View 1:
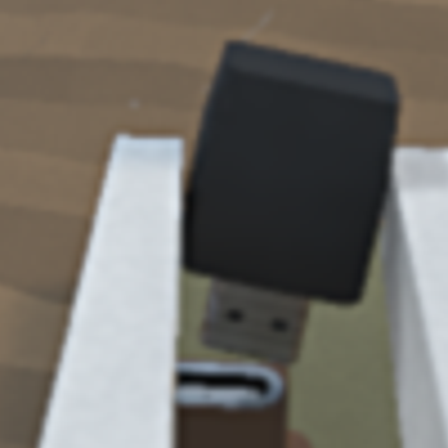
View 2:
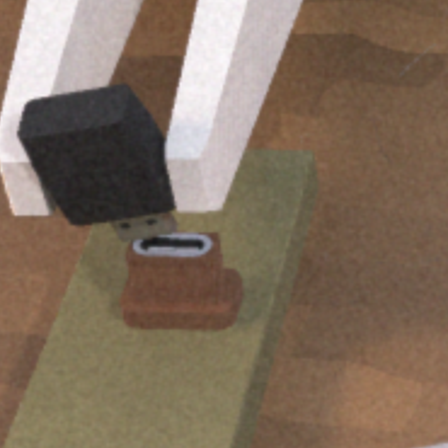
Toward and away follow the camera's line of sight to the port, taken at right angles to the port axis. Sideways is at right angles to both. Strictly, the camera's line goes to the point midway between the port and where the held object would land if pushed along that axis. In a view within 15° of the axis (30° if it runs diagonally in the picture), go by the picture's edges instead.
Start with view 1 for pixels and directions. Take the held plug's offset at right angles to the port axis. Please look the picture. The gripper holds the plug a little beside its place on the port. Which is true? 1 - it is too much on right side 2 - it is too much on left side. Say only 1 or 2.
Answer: 1
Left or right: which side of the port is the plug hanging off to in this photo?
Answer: right
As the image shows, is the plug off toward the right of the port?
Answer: Yes
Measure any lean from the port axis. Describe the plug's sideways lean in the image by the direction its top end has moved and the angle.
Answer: Right, 12°
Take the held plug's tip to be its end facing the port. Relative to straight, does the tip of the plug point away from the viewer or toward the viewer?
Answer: toward
